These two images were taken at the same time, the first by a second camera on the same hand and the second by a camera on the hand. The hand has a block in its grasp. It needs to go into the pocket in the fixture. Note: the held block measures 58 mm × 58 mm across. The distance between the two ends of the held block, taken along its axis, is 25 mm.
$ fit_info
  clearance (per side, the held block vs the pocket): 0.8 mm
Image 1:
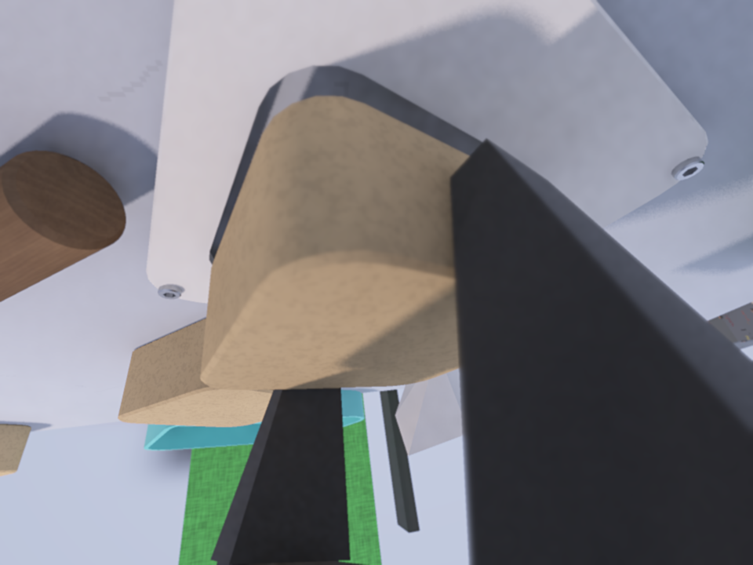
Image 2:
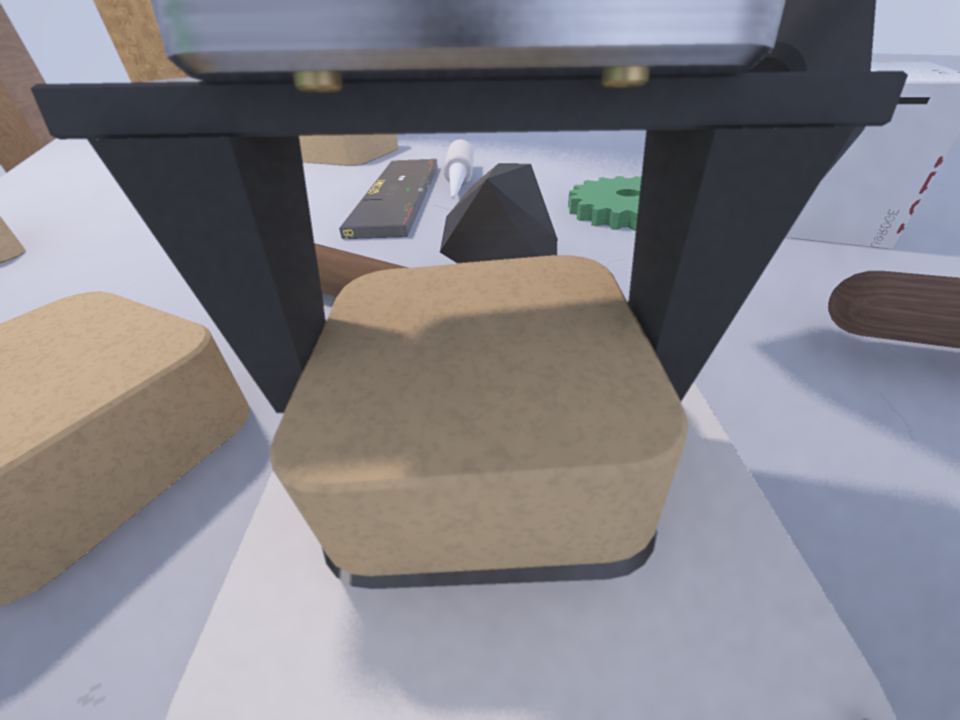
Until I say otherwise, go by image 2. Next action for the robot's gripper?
It's lined up and straight, so guide it straight in.
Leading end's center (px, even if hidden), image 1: (370, 245)
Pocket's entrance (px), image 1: (368, 234)
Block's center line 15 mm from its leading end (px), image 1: (379, 307)
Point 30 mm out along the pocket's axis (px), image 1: (388, 364)
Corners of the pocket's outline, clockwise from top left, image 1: (284, 30), (561, 186), (398, 306), (201, 276)
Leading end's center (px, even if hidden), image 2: (484, 431)
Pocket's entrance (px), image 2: (484, 441)
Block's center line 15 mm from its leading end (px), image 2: (478, 378)
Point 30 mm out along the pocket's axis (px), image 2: (477, 325)
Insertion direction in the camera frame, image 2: [0.05, 0.78, 0.62]
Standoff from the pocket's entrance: 3.2 mm
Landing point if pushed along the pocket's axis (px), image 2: (484, 441)
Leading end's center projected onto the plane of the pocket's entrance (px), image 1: (368, 234)
